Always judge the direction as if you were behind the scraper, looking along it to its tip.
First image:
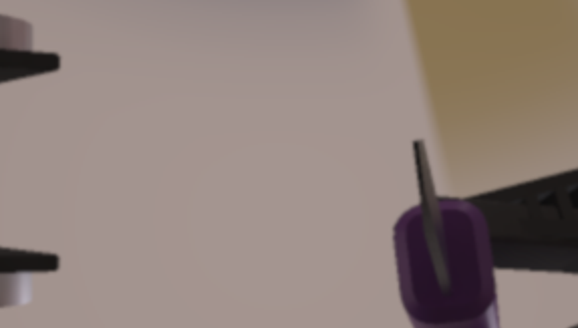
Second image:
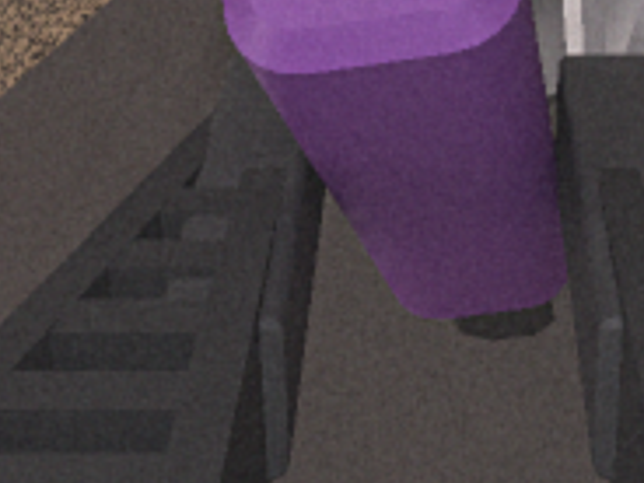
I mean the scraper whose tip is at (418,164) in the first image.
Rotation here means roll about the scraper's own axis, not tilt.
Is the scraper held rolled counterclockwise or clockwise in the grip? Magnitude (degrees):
6° counterclockwise
